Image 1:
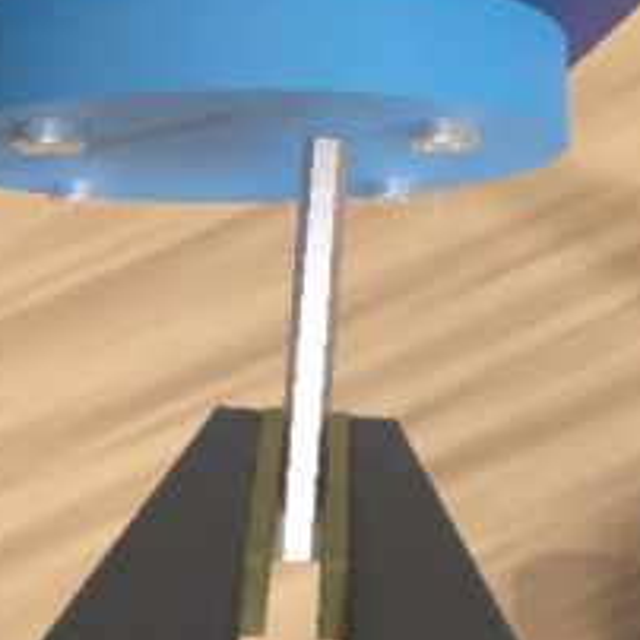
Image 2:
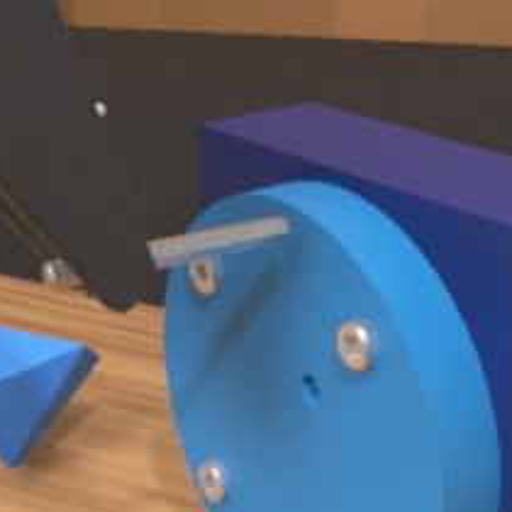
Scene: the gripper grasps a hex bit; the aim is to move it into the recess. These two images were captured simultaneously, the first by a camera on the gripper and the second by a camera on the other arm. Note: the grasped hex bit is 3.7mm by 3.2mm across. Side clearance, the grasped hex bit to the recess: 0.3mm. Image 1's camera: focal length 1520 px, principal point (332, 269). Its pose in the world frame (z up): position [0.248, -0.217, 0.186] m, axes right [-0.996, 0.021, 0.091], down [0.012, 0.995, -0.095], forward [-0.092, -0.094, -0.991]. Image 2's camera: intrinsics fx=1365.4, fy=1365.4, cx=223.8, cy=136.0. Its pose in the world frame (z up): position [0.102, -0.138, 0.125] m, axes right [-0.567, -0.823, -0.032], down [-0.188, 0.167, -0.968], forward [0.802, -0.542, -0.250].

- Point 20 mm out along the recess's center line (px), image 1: (311, 358)
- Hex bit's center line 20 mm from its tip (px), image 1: (308, 393)
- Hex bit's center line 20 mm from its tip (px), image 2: (144, 257)
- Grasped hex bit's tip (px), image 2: (283, 228)
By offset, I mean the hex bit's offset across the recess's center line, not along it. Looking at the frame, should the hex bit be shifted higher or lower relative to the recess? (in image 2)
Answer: Lower
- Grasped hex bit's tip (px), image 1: (326, 139)
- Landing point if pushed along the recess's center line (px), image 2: (305, 223)
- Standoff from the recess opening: 4 mm
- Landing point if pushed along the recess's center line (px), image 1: (325, 94)
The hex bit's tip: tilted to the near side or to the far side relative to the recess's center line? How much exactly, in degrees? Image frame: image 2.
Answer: 5° to the near side
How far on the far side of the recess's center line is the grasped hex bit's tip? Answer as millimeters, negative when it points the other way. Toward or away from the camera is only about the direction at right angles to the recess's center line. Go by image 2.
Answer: -10
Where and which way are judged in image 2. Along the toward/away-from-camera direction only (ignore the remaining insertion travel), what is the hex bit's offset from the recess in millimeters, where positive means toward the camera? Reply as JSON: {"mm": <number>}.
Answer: {"mm": 10}
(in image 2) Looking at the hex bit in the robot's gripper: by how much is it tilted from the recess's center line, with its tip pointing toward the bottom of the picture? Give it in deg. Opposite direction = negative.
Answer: 3
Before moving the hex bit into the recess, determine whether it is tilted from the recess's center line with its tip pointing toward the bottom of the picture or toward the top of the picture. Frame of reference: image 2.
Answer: Down
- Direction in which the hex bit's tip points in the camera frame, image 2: [0.87, -0.14, 0.47]
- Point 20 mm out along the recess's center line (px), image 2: (185, 432)
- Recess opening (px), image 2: (309, 390)
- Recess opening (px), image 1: (307, 146)
